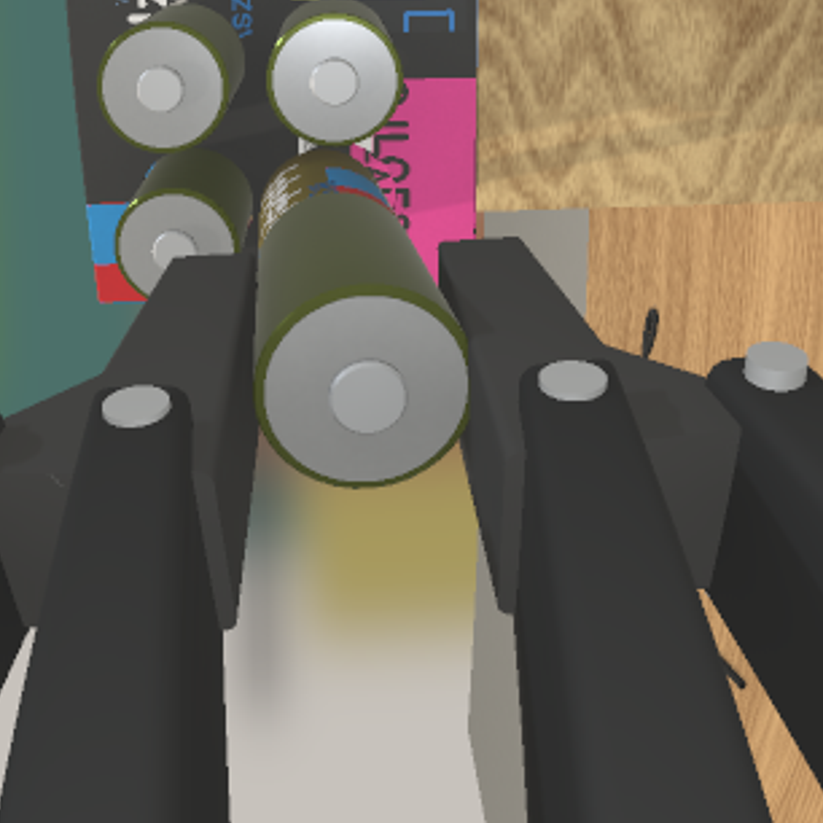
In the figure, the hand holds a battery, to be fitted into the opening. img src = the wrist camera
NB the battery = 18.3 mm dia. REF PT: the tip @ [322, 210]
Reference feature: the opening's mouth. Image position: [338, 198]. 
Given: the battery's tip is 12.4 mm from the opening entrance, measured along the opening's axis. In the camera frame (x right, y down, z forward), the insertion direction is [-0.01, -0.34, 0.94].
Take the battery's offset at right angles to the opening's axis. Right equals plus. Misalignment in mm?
-2.5 mm
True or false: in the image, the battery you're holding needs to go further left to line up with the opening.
False
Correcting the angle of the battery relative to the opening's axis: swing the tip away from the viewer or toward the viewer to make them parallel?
toward
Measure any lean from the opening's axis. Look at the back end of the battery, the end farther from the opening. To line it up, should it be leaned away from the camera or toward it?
Away
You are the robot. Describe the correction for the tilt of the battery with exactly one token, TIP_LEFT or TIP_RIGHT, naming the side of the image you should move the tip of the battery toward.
TIP_RIGHT
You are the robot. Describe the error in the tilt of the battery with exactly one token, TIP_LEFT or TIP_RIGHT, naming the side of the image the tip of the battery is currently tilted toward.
TIP_LEFT
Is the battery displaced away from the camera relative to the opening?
No
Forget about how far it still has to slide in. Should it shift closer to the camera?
No
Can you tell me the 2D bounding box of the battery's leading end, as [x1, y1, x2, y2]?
[260, 149, 383, 269]
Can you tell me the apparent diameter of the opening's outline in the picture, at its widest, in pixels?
116 px
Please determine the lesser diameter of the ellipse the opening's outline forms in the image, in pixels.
110 px
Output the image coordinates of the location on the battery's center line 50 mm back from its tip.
[351, 328]
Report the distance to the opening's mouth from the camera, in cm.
14.7 cm
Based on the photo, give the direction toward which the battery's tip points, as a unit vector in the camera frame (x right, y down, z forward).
[-0.07, -0.25, 0.97]
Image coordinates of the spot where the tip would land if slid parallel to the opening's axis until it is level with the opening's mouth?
[322, 185]
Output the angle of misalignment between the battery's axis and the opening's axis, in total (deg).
6°
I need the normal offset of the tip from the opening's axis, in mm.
3.4 mm
